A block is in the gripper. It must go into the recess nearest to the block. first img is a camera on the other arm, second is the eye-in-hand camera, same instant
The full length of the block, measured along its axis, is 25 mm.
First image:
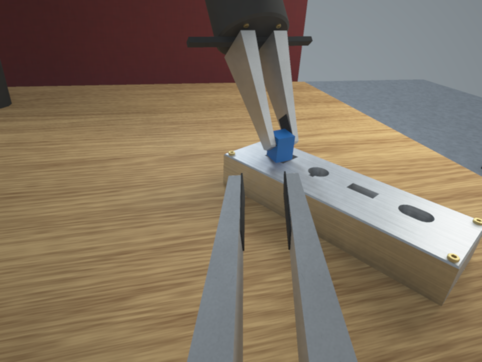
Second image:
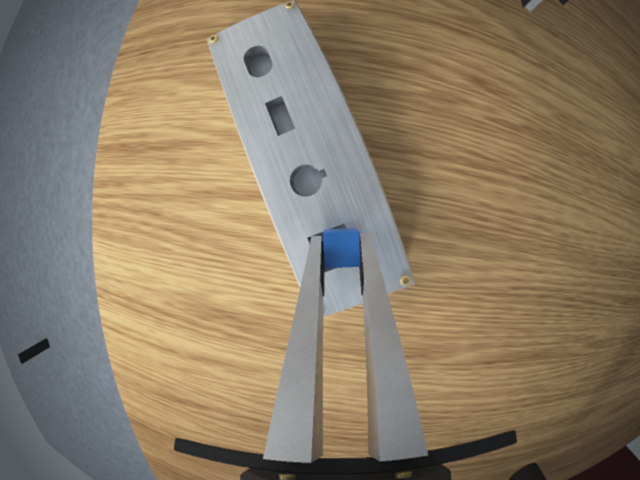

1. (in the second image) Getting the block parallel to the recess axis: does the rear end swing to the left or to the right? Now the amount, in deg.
2° left
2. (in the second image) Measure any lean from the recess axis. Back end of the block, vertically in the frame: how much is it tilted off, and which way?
3°, up
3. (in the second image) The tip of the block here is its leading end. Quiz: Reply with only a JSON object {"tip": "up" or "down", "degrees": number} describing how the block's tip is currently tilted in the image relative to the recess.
{"tip": "down", "degrees": 3}
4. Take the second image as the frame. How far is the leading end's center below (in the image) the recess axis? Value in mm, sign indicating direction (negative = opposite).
-3
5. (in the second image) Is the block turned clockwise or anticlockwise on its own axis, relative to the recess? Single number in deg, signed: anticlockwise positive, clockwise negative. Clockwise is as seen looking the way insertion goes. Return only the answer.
-19
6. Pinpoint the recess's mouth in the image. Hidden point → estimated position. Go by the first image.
(281, 156)
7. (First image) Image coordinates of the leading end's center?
(279, 157)
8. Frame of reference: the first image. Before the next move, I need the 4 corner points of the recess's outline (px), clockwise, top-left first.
(264, 155), (279, 149), (298, 156), (283, 163)
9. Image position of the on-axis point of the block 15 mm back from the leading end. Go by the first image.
(280, 143)
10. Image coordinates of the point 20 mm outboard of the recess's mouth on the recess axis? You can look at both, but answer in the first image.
(283, 137)
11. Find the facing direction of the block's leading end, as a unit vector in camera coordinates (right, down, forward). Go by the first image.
[-0.04, 0.84, 0.53]
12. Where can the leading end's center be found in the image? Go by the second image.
(340, 244)
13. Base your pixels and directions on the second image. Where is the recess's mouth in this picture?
(332, 249)
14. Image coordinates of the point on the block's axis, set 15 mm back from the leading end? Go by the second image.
(341, 247)
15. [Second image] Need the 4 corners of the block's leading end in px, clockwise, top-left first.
(324, 229), (354, 228), (355, 258), (325, 259)
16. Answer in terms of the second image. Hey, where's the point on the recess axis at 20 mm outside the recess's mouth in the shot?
(331, 256)
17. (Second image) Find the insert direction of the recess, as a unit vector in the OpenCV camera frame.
[0.06, -0.16, 0.99]
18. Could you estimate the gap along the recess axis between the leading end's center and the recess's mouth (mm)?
1
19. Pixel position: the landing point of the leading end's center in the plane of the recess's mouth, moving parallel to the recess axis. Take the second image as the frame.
(340, 243)
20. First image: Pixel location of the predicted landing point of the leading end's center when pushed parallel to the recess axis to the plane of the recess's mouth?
(279, 158)
